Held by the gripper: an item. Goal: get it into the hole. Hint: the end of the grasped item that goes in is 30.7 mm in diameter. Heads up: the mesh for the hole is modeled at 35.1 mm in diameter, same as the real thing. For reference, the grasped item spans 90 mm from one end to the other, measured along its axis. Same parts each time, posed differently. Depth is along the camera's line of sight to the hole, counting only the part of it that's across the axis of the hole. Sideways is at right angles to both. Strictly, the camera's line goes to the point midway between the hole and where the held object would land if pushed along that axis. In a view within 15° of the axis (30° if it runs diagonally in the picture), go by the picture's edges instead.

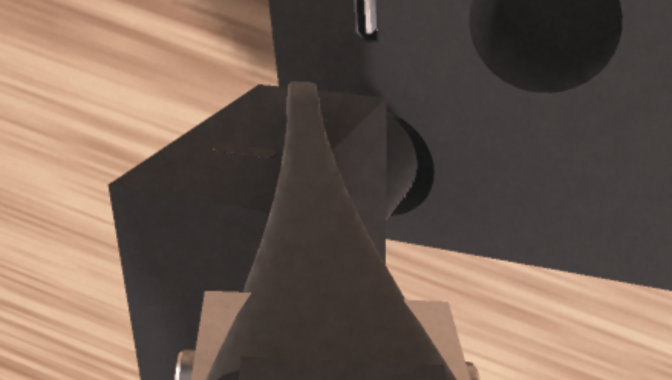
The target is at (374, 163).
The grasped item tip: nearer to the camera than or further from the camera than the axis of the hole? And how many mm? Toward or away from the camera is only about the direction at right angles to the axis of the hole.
nearer, 1 mm
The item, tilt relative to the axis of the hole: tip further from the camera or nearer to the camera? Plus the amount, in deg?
further, 6 degrees
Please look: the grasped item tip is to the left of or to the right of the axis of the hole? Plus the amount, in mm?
left, 3 mm
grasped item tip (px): (366, 156)

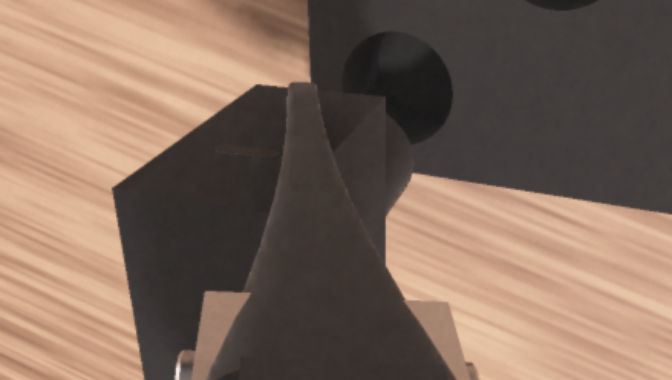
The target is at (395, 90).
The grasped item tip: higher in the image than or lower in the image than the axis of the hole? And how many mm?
lower, 12 mm
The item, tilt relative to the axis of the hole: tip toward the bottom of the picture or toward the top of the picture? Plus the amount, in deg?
0 degrees
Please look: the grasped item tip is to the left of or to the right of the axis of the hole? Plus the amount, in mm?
0 mm
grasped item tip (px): (362, 154)

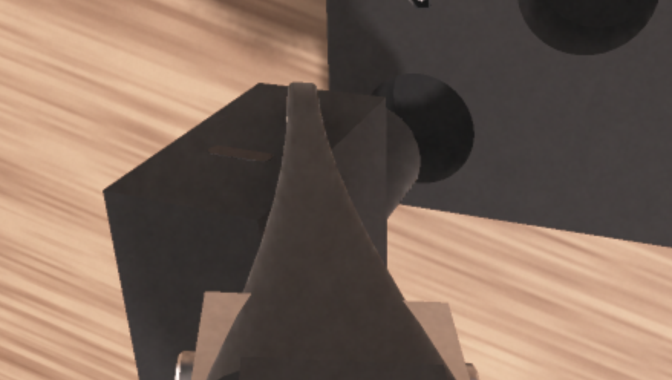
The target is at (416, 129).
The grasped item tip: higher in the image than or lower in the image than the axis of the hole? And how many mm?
higher, 1 mm
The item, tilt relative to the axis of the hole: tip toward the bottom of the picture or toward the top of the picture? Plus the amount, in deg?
up, 2 degrees
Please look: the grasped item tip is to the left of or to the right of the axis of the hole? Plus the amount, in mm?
left, 6 mm
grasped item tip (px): (369, 152)

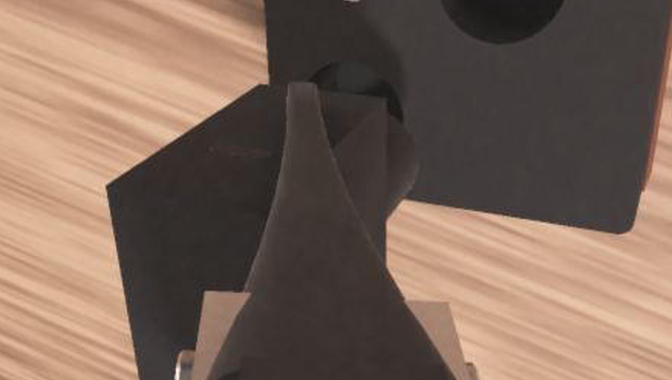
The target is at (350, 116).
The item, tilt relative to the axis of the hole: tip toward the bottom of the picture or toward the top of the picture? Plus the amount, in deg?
0 degrees
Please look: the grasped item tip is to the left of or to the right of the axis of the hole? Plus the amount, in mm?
right, 16 mm
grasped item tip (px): (368, 155)

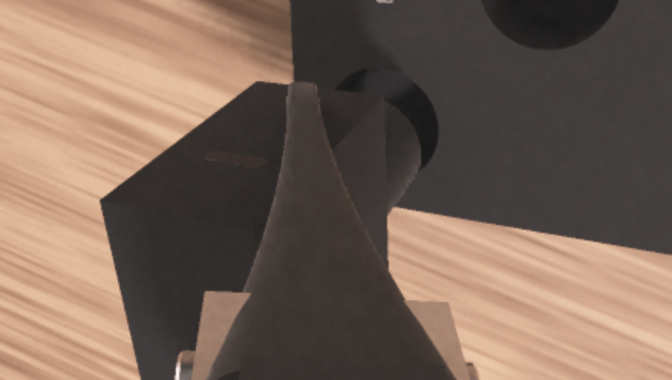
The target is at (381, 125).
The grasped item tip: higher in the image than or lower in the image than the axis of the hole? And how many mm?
0 mm
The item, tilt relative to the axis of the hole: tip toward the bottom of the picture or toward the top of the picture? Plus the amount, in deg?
up, 4 degrees
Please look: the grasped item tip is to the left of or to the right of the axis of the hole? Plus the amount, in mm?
right, 2 mm
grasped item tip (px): (370, 145)

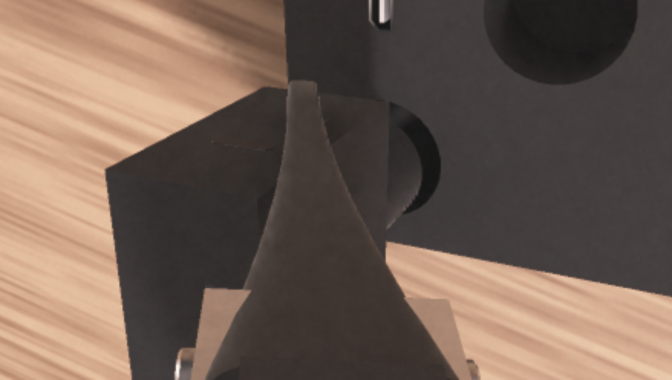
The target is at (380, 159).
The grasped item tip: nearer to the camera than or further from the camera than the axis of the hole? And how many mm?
further, 3 mm
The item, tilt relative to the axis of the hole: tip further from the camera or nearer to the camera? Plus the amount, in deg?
further, 1 degree
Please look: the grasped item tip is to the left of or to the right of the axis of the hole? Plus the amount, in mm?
left, 1 mm
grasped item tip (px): (371, 165)

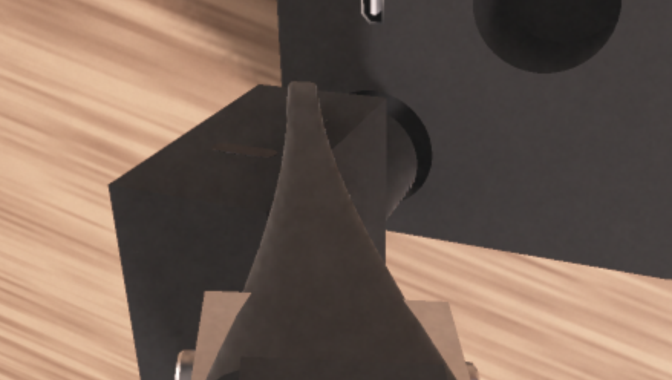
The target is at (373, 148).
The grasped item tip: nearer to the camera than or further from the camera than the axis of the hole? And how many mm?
0 mm
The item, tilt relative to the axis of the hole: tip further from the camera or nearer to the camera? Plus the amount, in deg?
0 degrees
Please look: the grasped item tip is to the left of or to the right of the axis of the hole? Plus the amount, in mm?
0 mm
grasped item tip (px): (366, 156)

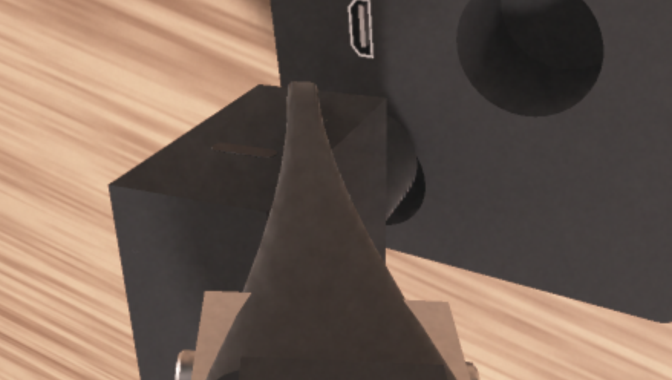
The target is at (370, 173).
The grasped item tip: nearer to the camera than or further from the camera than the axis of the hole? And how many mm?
nearer, 6 mm
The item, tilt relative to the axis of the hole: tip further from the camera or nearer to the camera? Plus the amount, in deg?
further, 10 degrees
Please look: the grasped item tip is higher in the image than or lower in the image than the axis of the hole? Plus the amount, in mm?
higher, 4 mm
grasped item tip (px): (366, 156)
